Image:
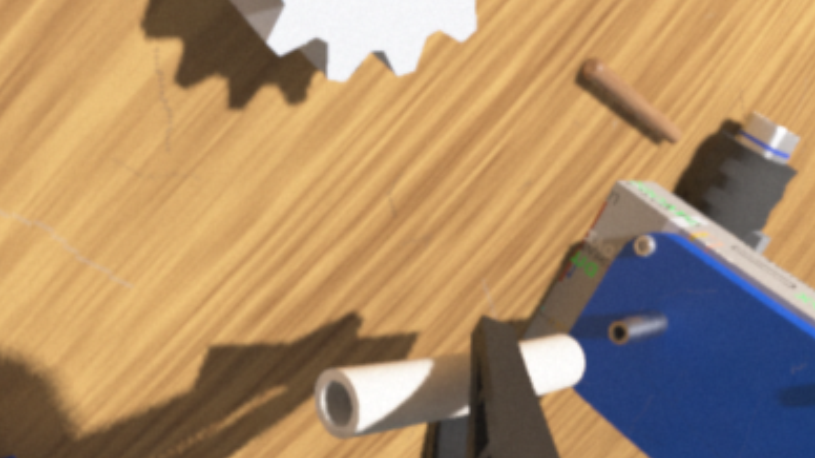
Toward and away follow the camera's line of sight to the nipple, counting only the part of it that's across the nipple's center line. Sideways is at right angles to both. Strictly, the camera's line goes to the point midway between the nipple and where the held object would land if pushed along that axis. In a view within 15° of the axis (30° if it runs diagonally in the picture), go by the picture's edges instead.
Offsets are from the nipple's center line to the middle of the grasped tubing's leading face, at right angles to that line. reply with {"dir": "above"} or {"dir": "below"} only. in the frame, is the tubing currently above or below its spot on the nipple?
{"dir": "below"}
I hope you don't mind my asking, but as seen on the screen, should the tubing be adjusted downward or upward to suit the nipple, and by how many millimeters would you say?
Upward, 2.7 mm
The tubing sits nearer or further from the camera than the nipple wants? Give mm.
Nearer, 2.0 mm.
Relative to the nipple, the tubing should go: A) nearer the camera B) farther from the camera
B
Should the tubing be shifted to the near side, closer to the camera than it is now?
No
